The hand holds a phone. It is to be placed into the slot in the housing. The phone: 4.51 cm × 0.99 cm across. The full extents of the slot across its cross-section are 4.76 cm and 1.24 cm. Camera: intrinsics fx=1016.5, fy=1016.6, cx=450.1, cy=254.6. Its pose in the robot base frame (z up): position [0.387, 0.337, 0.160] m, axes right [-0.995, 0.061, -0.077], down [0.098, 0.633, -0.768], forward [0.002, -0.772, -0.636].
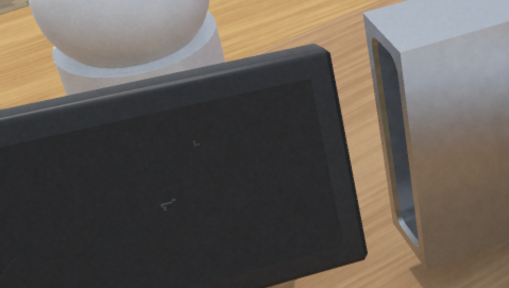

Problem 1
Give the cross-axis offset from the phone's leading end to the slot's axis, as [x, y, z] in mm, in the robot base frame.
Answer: [2.2, -5.5, -6.6]
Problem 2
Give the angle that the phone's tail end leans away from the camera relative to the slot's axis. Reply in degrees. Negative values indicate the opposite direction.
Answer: -1
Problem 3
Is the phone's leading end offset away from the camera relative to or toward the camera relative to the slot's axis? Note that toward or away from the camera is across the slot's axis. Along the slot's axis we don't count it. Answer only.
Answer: Toward
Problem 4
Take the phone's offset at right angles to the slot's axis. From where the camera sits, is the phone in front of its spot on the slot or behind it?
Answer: in front
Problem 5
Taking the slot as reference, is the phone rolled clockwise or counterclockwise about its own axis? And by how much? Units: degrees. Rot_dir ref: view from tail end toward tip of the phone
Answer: Counterclockwise, 17°
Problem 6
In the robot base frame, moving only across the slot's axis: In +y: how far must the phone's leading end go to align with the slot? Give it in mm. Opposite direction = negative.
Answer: -5.5
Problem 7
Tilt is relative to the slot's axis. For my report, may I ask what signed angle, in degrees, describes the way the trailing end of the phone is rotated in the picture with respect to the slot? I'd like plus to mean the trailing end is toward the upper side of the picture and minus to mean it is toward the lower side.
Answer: +3°
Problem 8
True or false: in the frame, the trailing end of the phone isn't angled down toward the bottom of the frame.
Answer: True
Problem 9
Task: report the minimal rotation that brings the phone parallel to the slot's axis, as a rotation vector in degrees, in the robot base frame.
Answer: [-1, 3, 1]
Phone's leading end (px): (344, 153)
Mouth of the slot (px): (396, 147)
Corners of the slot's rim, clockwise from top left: (372, 37), (394, 62), (418, 247), (397, 218)
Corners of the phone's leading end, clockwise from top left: (319, 47), (330, 52), (368, 254), (357, 243)
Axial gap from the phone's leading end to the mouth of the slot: 13.2 mm
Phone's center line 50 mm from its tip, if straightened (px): (101, 229)
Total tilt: 4°
